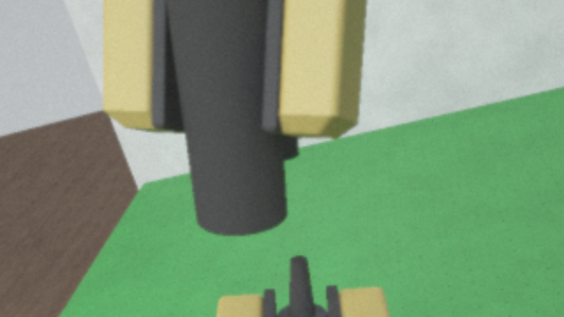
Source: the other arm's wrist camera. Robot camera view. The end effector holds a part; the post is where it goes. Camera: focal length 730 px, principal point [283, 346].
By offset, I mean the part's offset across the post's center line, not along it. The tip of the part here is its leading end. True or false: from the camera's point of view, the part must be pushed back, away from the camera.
True
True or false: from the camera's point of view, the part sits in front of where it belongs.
True
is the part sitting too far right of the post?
no
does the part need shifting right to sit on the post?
yes
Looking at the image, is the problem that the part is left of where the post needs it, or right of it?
It's left of it.
